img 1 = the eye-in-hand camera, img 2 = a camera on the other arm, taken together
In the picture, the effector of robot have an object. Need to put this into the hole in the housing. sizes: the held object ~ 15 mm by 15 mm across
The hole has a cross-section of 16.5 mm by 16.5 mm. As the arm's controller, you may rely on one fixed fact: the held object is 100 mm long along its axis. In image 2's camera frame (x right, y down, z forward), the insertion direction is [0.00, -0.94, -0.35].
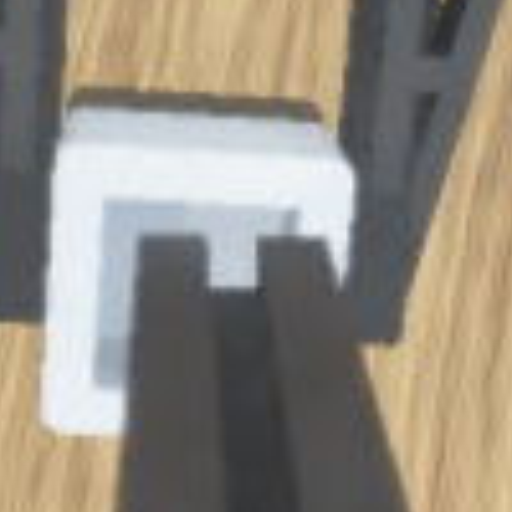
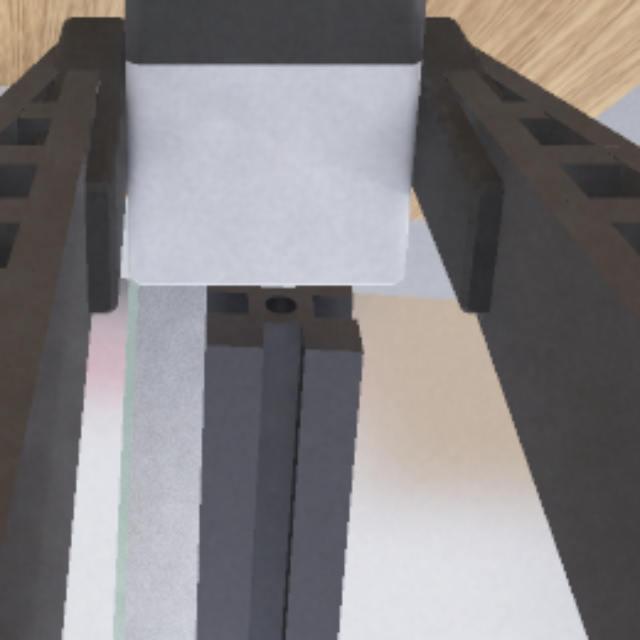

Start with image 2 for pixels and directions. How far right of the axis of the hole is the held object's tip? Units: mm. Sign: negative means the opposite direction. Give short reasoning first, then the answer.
Leading end at (280, 304), hole at (258, 220)
Gap along the axis ≈ 9.6 mm
Pushed straight in, it lands at (284, 220)
Its miss has a component of 25.9 px right
Scale that way ≈ 10.25 px/mm
Offset = 25.9 / 10.25 = 2.5 mm
Final answer: 2.5
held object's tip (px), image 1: (229, 327)
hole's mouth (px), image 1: (194, 300)
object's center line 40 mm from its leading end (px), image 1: (241, 465)
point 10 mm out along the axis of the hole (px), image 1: (197, 327)
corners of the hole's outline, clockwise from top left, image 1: (102, 195), (301, 208), (284, 401), (91, 389)
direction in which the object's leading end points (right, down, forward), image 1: [0.03, -0.35, 0.93]
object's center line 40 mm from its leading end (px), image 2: (263, 610)
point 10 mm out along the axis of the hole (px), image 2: (255, 307)
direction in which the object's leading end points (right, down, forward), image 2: [0.02, -0.94, -0.35]
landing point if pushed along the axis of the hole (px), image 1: (225, 301)
